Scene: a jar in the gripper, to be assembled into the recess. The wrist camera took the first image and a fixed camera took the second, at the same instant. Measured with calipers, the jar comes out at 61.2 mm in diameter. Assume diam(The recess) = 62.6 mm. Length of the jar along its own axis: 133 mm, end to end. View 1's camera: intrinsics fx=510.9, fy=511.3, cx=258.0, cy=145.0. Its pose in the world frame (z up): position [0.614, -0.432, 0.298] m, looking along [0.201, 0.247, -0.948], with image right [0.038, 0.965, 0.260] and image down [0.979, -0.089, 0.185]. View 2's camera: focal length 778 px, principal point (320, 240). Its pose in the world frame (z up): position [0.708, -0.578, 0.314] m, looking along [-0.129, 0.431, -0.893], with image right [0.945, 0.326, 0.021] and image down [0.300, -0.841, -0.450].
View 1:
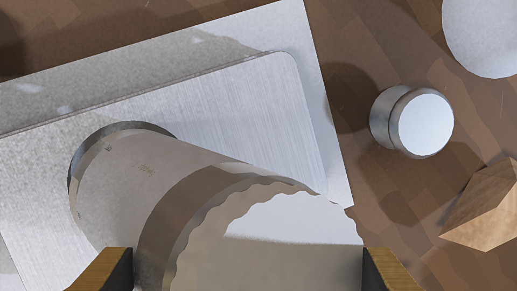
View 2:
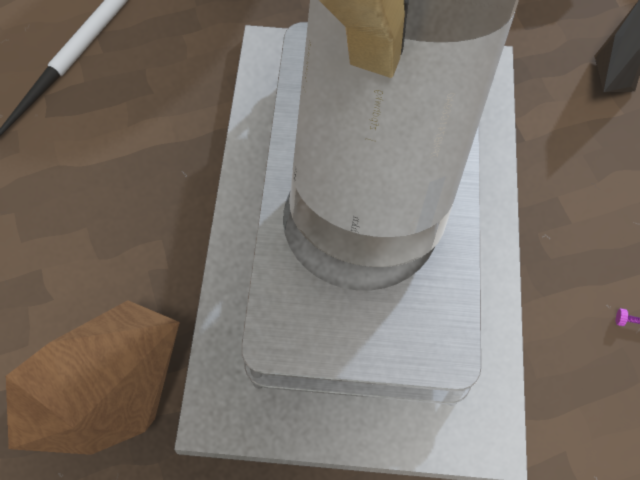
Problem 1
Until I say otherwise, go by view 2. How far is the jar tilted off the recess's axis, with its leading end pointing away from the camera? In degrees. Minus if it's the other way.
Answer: -16
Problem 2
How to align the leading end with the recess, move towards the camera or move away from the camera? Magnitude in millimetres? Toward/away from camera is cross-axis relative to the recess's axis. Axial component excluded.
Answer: away, 0.6 mm
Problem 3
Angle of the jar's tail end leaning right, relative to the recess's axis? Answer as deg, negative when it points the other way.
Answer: 2
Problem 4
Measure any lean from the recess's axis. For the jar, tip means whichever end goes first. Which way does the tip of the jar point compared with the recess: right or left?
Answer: Left
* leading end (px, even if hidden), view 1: (133, 190)
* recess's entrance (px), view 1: (132, 181)
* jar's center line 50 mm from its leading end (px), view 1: (171, 216)
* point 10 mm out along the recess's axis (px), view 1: (133, 187)
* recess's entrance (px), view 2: (361, 218)
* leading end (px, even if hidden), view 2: (367, 210)
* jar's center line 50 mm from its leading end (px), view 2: (389, 108)
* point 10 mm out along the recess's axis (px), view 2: (363, 206)
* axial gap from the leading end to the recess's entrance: 8.2 mm
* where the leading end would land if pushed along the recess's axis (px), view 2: (365, 220)
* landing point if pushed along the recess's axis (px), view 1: (132, 185)
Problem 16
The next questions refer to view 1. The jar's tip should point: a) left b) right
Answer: b
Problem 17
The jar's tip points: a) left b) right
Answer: a
